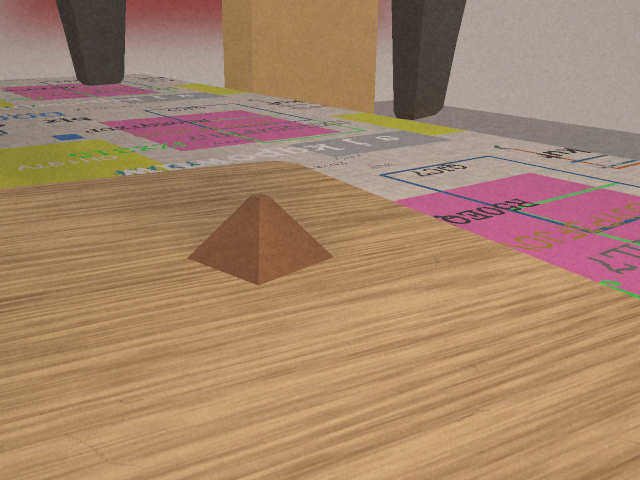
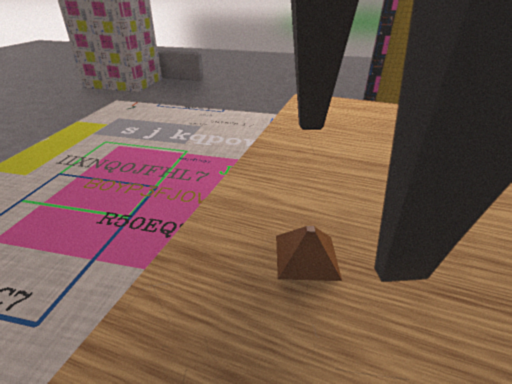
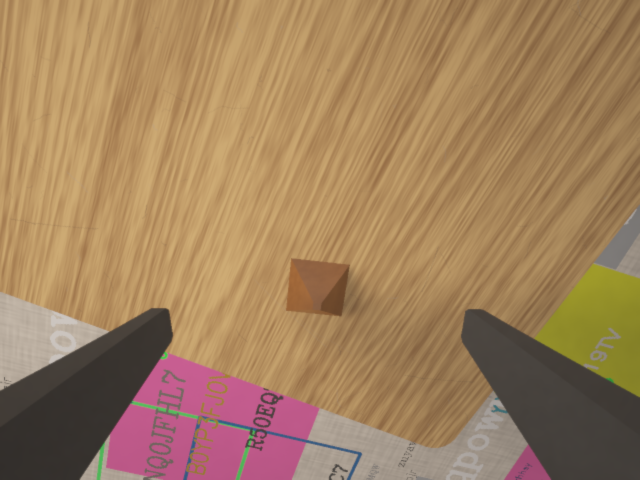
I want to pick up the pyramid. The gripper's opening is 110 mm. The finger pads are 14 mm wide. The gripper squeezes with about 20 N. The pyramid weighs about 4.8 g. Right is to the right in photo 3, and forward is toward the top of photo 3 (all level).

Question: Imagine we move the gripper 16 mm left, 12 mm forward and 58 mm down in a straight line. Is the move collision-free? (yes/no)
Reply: no
